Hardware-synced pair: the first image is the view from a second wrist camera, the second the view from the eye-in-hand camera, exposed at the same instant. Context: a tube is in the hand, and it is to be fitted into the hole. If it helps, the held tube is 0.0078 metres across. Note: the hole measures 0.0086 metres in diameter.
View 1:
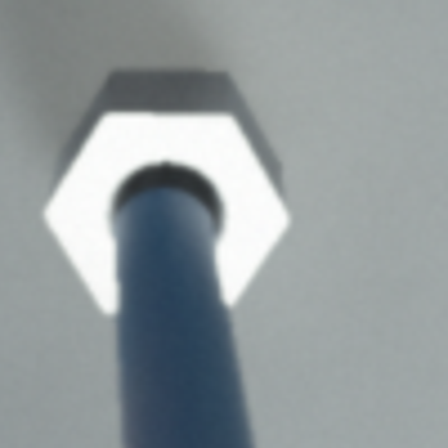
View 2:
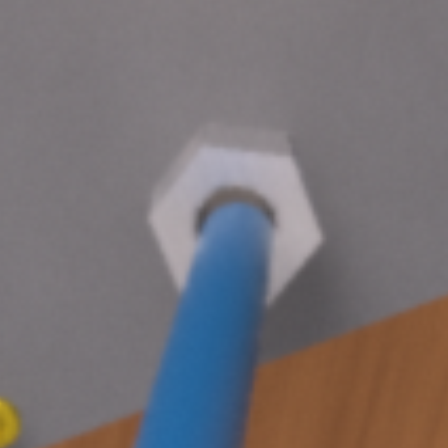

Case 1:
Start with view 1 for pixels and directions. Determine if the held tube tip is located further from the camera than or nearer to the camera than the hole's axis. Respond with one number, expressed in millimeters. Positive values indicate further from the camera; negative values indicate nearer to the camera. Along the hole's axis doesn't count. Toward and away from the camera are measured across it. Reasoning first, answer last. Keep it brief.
View 1: tip at (162, 237), hole at (166, 216)
View 2: tip at (237, 241), hole at (235, 228)
Let g be the gap along the axis, d the offset away from view 1's camera, and s the offset to the right in view 1
s ≈ -0.2 mm
In view 1 it looks 1.6 mm out along the axis: 0.37 g + 0.93 d = 1.6
In view 2 it looks 1.3 mm out along the axis: 0.26 g - 0.95 d - 0.16 s = 1.3
Solving: g = 4.5 mm, d = -0.1 mm
Answer: -0.1
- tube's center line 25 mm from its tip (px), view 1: (181, 389)
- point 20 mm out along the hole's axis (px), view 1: (162, 327)
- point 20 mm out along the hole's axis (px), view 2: (235, 285)
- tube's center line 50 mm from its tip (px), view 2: (196, 419)
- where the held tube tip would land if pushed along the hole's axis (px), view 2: (237, 229)
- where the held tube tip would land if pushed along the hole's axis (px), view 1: (163, 215)
